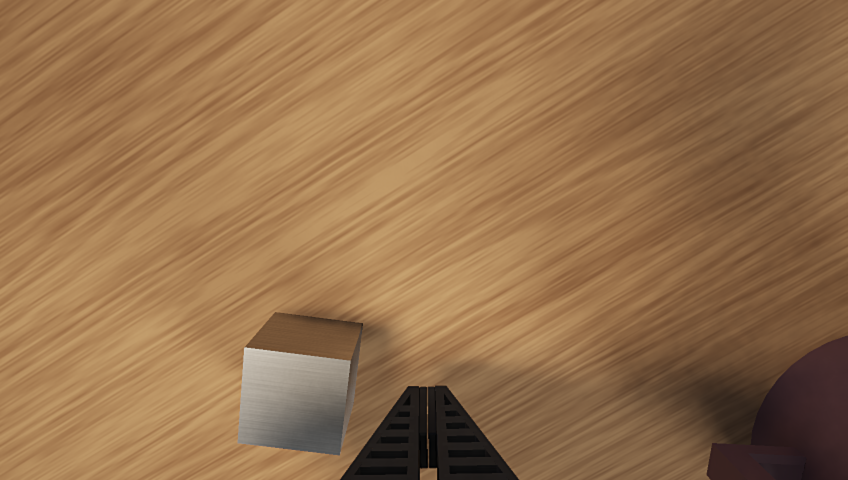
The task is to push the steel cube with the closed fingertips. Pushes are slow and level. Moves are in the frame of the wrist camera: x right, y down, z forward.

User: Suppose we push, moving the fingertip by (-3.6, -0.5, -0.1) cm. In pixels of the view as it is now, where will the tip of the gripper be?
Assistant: (316, 388)

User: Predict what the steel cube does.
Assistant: It slides along with almost no turn.

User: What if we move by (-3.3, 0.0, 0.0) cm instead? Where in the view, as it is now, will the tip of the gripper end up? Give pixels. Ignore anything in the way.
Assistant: (327, 402)
